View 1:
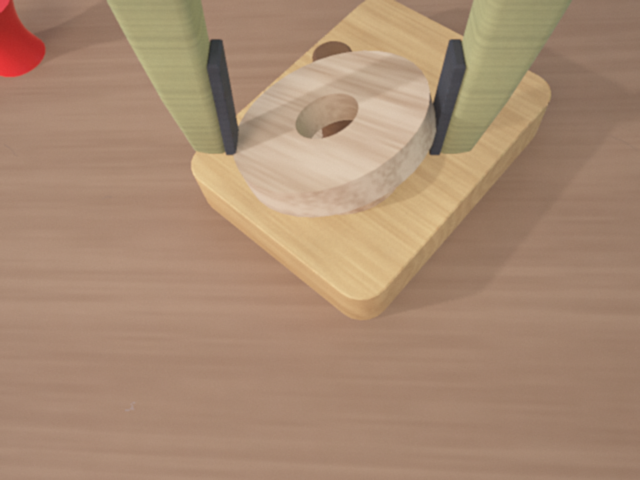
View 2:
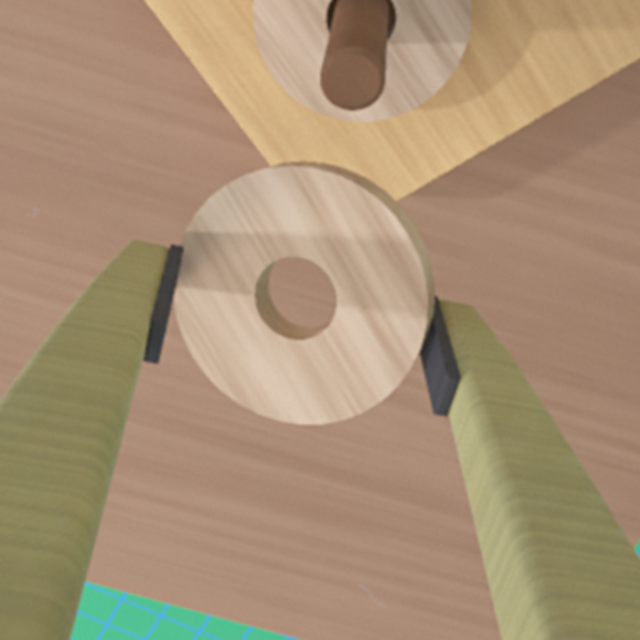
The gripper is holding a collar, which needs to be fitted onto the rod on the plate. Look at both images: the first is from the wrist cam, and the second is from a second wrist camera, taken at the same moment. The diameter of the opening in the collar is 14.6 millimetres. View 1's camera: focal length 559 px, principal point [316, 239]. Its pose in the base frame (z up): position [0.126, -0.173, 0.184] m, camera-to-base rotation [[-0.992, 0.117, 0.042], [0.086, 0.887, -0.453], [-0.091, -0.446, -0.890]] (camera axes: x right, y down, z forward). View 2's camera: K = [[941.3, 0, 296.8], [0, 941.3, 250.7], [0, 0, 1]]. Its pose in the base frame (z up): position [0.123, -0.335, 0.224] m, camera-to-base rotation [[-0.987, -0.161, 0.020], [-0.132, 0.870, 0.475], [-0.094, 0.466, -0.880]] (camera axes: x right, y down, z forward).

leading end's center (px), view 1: [337, 141]
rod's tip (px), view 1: [332, 53]
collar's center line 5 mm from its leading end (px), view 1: [330, 125]
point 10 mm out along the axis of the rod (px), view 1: [329, 24]
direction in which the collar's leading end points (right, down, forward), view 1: [0.34, 0.60, 0.72]
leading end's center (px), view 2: [308, 287]
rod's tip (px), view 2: [352, 81]
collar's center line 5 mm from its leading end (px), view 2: [300, 294]
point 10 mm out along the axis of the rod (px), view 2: [349, 100]
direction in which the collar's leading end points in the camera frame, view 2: [0.29, -0.20, 0.94]
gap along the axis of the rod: 0.9 cm
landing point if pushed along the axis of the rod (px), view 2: [311, 264]
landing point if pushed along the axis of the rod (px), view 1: [339, 163]
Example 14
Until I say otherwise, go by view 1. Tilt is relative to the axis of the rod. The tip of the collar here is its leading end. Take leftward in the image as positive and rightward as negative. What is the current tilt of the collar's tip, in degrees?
-14°
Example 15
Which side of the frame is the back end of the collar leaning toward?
Left
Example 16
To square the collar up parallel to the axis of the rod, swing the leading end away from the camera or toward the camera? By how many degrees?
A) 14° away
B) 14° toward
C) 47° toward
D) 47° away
A
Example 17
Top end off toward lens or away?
away
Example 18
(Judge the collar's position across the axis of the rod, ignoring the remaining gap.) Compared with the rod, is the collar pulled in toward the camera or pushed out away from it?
Pulled in
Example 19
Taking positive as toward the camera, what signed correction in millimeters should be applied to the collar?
-36 mm
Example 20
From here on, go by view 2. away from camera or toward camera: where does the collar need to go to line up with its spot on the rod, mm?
toward camera, 36 mm
